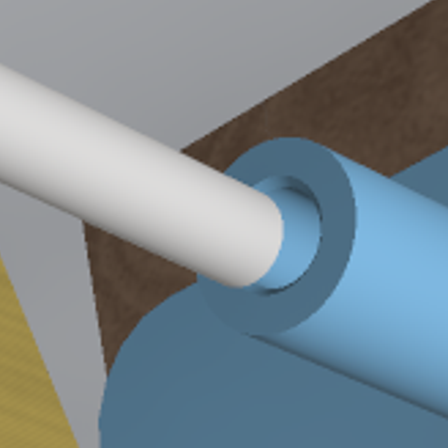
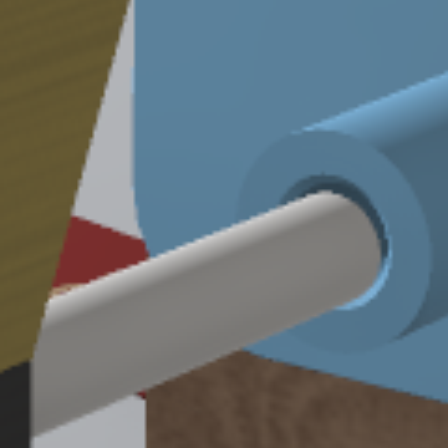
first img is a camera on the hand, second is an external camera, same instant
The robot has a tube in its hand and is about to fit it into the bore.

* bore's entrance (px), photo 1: [272, 234]
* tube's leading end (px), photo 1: [242, 238]
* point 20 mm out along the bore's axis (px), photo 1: [69, 142]
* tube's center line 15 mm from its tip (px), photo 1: [94, 168]
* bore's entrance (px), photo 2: [331, 242]
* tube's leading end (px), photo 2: [332, 247]
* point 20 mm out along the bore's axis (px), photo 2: [138, 325]
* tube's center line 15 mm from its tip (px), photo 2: [183, 309]
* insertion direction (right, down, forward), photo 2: [0.70, -0.28, 0.66]
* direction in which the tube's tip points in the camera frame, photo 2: [0.71, -0.28, 0.64]
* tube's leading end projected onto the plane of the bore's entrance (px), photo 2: [348, 240]
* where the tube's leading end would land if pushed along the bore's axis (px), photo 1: [259, 246]
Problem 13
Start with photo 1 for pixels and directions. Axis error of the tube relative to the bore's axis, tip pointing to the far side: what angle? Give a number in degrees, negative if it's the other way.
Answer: 1
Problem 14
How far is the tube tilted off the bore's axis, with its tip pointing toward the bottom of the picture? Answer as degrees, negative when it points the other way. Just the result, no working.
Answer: 1
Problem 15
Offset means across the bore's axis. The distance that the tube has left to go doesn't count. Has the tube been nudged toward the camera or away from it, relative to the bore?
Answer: Away from it
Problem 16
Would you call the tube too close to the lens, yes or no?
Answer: No
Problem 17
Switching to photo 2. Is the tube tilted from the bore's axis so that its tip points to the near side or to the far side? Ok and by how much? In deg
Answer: 1° to the near side
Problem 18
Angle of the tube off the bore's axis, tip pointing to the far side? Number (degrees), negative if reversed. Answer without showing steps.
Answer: -1
